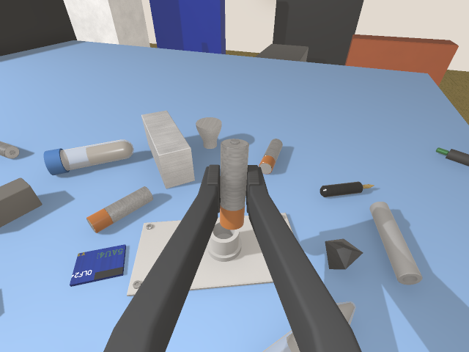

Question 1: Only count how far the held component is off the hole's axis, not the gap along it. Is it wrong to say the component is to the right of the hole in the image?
No
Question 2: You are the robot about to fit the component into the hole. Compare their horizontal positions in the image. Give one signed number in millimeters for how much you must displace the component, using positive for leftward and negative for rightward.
+5.1 mm
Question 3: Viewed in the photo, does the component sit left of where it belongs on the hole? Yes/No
No
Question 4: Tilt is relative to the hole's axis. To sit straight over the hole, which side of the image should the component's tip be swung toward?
Right
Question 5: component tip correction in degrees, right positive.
2
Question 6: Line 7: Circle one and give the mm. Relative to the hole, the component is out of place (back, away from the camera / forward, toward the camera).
Forward, toward the camera, 10.5 mm
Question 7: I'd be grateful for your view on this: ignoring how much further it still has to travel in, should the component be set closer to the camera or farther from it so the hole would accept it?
farther
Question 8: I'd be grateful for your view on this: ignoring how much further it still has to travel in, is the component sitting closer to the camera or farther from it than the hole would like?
closer
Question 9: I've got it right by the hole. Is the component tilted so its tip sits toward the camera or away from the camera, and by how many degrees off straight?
Tip toward the camera, 11°
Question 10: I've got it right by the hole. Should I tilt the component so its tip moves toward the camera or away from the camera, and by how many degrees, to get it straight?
Tip away from the camera, 11°
